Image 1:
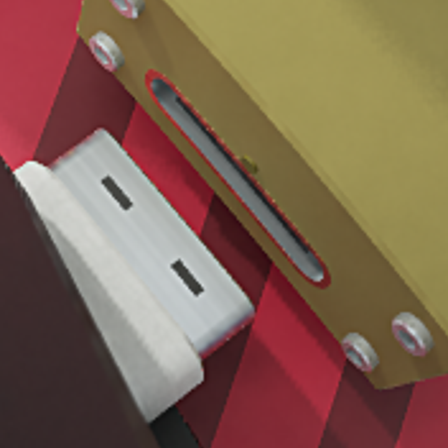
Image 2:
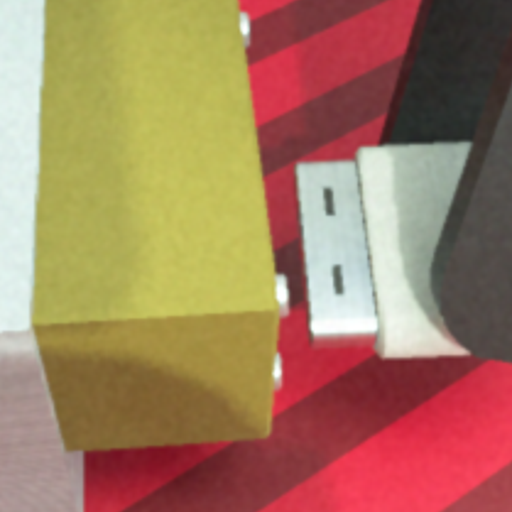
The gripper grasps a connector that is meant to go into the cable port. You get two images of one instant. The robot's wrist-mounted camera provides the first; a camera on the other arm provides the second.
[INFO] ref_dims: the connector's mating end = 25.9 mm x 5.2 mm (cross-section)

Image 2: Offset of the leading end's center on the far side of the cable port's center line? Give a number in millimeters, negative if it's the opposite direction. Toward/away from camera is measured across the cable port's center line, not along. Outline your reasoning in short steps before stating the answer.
Image 2: leading end at (301, 252), cable port at (251, 222)
Image 1: leading end at (176, 221), cable port at (237, 178)
Let g be the gap along the axis, d the offset away from image 2's camera, and s the offset downward in image 2
s ≈ 4.1 mm
In image 2 it looks 6.0 mm out along the axis: 1.0 g - 0.08 d = 6.0
In image 1 it looks -0.6 mm across the axis (down is positive): 0.66 d - 0.75 s = -0.6
Solving: g = 6.3 mm, d = 3.7 mm
=> 3.7

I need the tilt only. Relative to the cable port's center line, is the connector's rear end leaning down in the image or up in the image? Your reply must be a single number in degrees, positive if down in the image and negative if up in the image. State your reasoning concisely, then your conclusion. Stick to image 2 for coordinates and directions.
Leading end at (301, 252)
10 mm back along its center line: (381, 248)
If it were straight, that would be at (380, 247)
The difference has a component of 1.1 px down in the image
At about 7.97 px/mm, that's 1.1 / 7.97 = 0.1 mm
Its rear end leans asin(0.1 / 10) = 1° that way, so its leading end points up in the image
=> 1

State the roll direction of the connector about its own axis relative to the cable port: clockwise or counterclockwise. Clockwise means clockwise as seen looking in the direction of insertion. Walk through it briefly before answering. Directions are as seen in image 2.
Across its leading end, its midline runs from (293, 168) to (310, 345)
Matched to the cable port, that would run from (293, 175) to (311, 338)
So it's rolled about 7° counterclockwise
=> Counterclockwise

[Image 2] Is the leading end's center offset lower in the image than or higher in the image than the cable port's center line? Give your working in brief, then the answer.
Leading end at (301, 252), cable port at (251, 222)
Gap along the axis ≈ 6.3 mm
Pushed straight in, it lands at (251, 255)
Its miss has a component of 33.2 px down in the image
Scale that way ≈ 8.12 px/mm
Offset = 33.2 / 8.12 = 4.1 mm
=> Lower

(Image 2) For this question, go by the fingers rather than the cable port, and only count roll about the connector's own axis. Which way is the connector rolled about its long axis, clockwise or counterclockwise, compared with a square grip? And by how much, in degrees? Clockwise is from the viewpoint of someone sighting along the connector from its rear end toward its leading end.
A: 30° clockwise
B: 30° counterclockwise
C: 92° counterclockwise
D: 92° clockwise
B

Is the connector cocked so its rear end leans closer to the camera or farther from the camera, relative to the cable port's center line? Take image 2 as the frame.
Closer

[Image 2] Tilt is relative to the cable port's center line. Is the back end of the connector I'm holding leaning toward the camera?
Yes.

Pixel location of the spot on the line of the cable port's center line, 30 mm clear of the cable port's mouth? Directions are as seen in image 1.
(9, 367)

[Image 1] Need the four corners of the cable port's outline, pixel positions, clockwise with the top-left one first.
(157, 71), (329, 274), (312, 284), (148, 90)

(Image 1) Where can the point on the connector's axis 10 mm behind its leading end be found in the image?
(103, 278)

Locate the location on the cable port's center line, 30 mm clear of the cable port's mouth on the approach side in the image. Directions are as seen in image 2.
(496, 207)

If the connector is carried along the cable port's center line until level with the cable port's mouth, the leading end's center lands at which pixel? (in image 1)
(220, 185)
